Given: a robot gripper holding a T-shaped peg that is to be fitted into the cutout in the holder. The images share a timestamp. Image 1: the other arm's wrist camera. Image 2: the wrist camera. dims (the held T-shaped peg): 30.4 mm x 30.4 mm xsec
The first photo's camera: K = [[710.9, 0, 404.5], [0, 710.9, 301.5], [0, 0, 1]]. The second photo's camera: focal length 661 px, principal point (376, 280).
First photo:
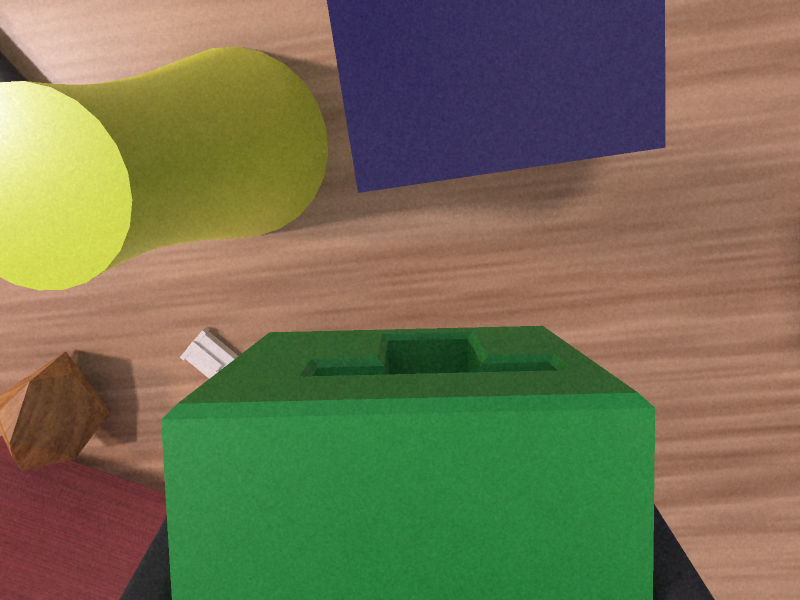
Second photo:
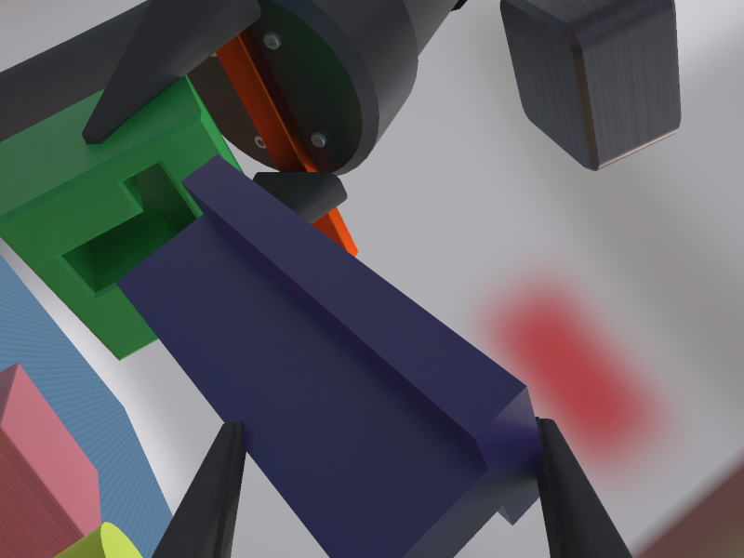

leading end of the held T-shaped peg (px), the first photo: (486, 146)
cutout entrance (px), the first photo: (431, 349)
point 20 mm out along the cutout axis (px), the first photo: (428, 207)
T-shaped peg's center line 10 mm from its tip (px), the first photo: (478, 57)
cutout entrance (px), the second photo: (136, 245)
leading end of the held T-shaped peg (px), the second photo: (194, 253)
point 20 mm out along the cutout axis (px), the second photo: (145, 291)
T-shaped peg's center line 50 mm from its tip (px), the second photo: (334, 394)
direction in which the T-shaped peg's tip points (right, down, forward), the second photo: [-0.62, -0.47, 0.63]
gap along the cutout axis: 26.6 mm
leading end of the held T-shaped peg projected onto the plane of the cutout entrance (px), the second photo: (176, 196)
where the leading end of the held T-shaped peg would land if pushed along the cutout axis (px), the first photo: (489, 368)
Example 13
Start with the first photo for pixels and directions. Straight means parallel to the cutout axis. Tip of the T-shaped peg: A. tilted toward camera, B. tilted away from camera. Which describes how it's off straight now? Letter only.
B
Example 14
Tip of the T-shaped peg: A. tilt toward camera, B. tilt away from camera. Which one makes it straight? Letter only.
A
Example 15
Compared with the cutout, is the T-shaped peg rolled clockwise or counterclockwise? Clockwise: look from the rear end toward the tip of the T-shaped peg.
counterclockwise
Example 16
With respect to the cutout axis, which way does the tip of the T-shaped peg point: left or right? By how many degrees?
right, 5°
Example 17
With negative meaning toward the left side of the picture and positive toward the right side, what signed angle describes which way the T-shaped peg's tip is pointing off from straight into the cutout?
+5°
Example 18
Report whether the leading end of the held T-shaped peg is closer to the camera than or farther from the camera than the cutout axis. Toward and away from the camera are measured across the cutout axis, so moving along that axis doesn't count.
closer
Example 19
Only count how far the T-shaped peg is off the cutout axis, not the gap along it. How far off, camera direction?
14.0 mm too close to the camera.
